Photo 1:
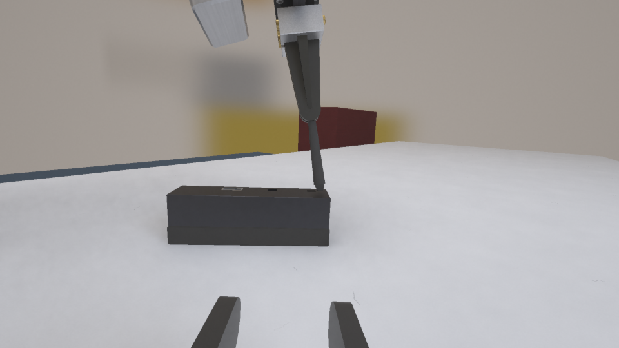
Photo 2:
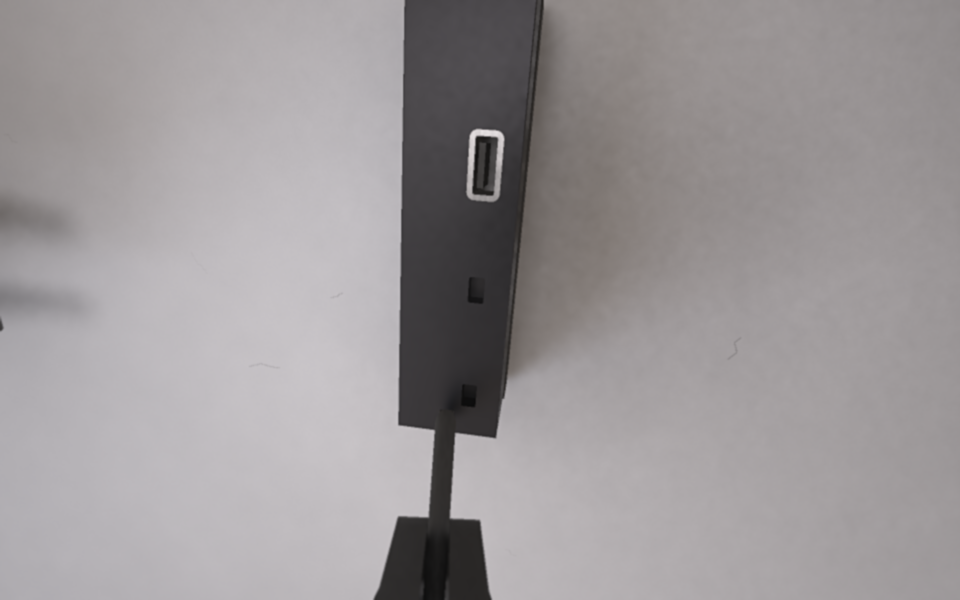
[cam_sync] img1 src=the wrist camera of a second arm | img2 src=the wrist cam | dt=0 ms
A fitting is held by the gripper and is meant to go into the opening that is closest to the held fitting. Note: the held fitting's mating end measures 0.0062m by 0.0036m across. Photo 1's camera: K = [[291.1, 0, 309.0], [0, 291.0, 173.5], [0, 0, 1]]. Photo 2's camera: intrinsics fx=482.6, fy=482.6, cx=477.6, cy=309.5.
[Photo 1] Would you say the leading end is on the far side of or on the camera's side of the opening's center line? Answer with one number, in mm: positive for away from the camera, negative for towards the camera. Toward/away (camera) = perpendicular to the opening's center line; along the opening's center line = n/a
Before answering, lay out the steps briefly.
Photo 1: leading end at (320, 191), opening at (311, 191)
Photo 2: leading end at (446, 417), opening at (468, 395)
Let g be the gap along the axis, d the offset away from photo 1's camera, and s the offset to the right in photo 1
s ≈ 6.6 mm
In photo 1 it looks 0.3 mm out along the axis: 0.97 g + 0.24 d = 0.3
In photo 2 it looks -4.1 mm across the axis (right is positive): 0.99 d + 0.1 s = -4.1
Solving: g = 1.5 mm, d = -4.8 mm
Answer: -4.8

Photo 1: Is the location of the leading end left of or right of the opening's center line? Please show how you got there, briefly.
Leading end at (320, 191), opening at (311, 191)
Gap along the axis ≈ 1.6 mm
Pushed straight in, it lands at (320, 193)
Its miss has a component of 9.1 px right
Scale that way ≈ 1.38 px/mm
Offset = 9.1 / 1.38 = 6.6 mm
Answer: Right

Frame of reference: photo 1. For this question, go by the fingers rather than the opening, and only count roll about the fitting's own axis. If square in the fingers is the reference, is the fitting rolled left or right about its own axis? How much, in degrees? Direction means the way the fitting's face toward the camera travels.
0 degrees

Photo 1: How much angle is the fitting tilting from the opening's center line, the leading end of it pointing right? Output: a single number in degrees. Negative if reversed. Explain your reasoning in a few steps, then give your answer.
Leading end at (320, 191)
30 mm back along its center line: (315, 149)
If it were straight, that would be at (322, 149)
The difference has a component of 7.2 px left
At about 1.42 px/mm, that's 7.2 / 1.42 = 5.1 mm
Its rear end leans asin(5.1 / 30) = 10° that way, so its leading end points right
Answer: 10

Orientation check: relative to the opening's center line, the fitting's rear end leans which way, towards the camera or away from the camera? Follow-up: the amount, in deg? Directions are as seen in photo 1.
Away, 8 degrees

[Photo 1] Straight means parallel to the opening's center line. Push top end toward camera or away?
toward
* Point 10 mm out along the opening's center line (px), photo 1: (311, 177)
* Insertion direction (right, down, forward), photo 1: [-0.04, 0.98, 0.18]
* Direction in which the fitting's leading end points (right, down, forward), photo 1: [0.12, 0.99, 0.04]
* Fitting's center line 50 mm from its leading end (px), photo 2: (437, 544)
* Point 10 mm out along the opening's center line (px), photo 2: (462, 416)
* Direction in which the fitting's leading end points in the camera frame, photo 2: [-0.04, -0.19, 0.98]
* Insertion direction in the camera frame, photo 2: [0.13, -0.32, 0.94]
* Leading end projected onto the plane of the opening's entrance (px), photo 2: (447, 413)

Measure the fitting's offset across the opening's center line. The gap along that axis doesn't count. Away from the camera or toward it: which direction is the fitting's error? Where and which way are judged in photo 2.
Away from the camera.

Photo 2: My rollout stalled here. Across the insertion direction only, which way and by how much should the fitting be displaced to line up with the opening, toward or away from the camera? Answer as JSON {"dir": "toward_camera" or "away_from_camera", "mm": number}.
{"dir": "toward_camera", "mm": 7.2}

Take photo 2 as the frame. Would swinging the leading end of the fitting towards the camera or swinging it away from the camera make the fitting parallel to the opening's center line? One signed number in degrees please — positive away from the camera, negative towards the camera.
-11

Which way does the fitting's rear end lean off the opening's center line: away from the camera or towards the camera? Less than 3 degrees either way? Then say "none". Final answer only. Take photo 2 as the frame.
Towards

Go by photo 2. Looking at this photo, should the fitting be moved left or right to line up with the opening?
It should be moved right.

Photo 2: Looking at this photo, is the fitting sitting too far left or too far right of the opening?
It's sitting too far left.
